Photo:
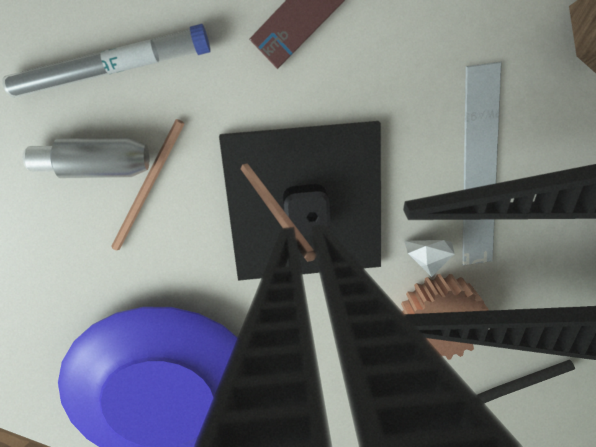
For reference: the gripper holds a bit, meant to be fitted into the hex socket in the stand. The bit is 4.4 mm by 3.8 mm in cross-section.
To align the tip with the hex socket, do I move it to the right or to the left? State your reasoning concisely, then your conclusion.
Tip at (245, 167), hex socket at (312, 217)
Gap along the axis ≈ 1.6 mm
Pushed straight in, it lands at (245, 166)
Its miss has a component of 60.6 px to the left
Scale that way ≈ 2.22 px/mm
Offset = 60.6 / 2.22 = 27.3 mm
=> right
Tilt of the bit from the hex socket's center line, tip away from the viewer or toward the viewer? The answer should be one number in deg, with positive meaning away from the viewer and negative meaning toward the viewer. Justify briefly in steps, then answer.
Tip at (245, 167)
50 mm back along its center line: (285, 222)
If it were straight, that would be at (242, 210)
The difference has a component of 20.5 px away from the viewer
At about 2.62 px/mm, that's 20.5 / 2.62 = 7.8 mm
Its back end leans asin(7.8 / 50) = 9° that way, so its tip points toward the viewer
=> -9
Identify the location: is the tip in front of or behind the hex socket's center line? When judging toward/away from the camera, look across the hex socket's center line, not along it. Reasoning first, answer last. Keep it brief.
Tip at (245, 167), hex socket at (312, 217)
Gap along the axis ≈ 1.6 mm
Pushed straight in, it lands at (245, 166)
Its miss has a component of 58.5 px toward the viewer
Scale that way ≈ 2.09 px/mm
Offset = 58.5 / 2.09 = 28.0 mm
=> in front
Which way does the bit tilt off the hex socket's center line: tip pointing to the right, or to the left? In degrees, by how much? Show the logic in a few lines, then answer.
Tip at (245, 167)
50 mm back along its center line: (285, 222)
If it were straight, that would be at (242, 210)
The difference has a component of 41.3 px to the right
At about 2.84 px/mm, that's 41.3 / 2.84 = 14.5 mm
Its back end leans asin(14.5 / 50) = 17° that way, so its tip points to the left
=> left, 17°
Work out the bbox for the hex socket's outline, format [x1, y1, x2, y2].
[307, 212, 317, 222]
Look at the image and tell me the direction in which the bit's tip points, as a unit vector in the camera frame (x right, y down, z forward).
[-0.37, -0.48, 0.79]
